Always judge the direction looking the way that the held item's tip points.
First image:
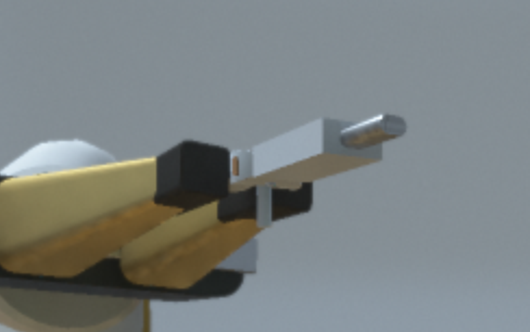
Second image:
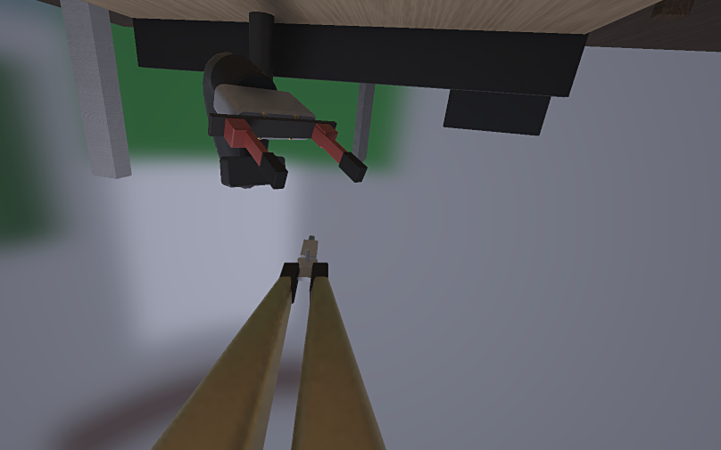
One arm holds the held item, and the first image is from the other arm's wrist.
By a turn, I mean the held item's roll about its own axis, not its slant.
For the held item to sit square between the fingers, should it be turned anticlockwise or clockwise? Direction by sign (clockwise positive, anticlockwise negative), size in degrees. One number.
-5

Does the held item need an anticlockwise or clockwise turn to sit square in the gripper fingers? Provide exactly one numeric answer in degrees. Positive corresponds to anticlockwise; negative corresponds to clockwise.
+5

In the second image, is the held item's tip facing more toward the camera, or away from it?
away
